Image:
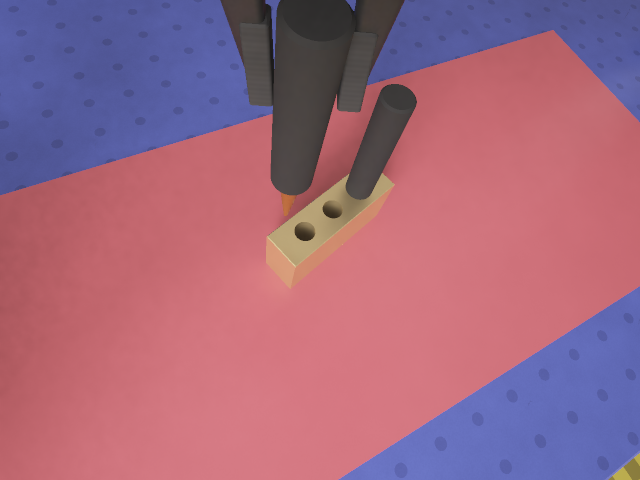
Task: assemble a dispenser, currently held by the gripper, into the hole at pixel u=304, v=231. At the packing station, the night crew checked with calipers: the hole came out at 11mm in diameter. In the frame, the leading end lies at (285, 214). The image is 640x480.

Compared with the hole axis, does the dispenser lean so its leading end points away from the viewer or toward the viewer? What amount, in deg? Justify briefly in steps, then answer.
If it were straight, the dispenser would be seen about 27° from end-on
It's seen about 21° from end-on
Its rear end leans 27 - 21 = 6° toward the viewer, so its leading end points away from the viewer
So: Away, 6 degrees

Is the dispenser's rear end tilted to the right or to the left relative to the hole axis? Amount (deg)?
Right, 1 degree

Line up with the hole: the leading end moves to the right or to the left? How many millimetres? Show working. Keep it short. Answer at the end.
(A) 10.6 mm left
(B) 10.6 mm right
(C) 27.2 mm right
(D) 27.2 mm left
Leading end at (285, 214), hole at (304, 231)
Gap along the axis ≈ 23.7 mm
Pushed straight in, it lands at (283, 235)
Its miss has a component of 20.7 px to the left
Scale that way ≈ 1.95 px/mm
Offset = 20.7 / 1.95 = 10.6 mm
So: B

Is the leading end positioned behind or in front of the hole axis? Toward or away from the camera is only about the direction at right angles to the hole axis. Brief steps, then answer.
Leading end at (285, 214), hole at (304, 231)
Gap along the axis ≈ 23.7 mm
Pushed straight in, it lands at (283, 235)
Its miss has a component of 7.8 px toward the viewer
Scale that way ≈ 1.77 px/mm
Offset = 7.8 / 1.77 = 4.4 mm
So: In front
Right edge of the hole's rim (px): (315, 233)
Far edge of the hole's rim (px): (306, 221)
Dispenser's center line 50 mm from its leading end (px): (294, 161)
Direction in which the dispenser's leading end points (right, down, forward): [-0.14, 0.29, 0.95]
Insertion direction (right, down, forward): [-0.14, 0.39, 0.91]
